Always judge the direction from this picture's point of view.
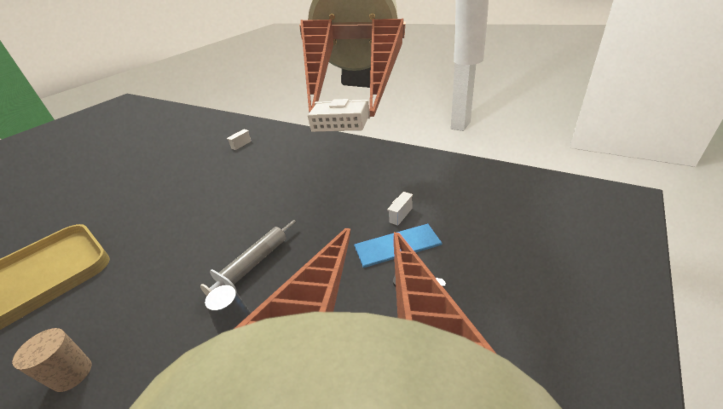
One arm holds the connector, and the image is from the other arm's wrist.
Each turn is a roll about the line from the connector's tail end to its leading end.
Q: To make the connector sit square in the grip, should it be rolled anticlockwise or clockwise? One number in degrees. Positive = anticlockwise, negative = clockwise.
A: -6
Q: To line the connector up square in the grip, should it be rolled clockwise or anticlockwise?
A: Clockwise
